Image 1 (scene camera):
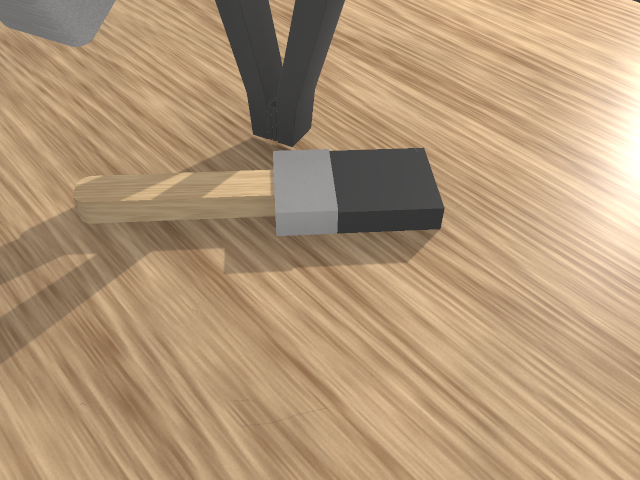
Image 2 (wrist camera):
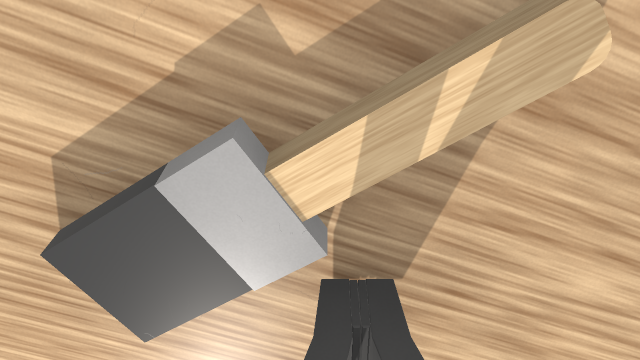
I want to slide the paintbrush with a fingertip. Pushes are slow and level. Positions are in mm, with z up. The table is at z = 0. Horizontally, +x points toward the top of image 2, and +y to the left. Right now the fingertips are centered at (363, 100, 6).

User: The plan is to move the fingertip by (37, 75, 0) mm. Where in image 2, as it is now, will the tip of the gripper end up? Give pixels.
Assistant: (96, 203)

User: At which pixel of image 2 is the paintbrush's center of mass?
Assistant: (268, 197)

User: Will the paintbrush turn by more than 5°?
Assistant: Yes.
